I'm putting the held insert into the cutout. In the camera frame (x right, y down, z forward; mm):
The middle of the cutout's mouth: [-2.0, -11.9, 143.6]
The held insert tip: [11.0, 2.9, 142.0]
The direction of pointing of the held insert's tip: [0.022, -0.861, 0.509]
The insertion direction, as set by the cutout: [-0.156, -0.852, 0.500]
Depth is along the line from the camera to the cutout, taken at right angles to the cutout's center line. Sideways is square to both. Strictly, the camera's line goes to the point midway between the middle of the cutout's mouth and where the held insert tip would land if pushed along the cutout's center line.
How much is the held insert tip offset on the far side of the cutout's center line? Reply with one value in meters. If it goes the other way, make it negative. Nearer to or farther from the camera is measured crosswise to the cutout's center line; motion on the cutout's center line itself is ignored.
0.007
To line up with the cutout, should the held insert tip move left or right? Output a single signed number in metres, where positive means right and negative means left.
-0.010
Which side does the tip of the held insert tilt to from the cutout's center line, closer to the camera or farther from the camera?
farther
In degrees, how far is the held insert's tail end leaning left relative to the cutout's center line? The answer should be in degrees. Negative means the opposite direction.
10
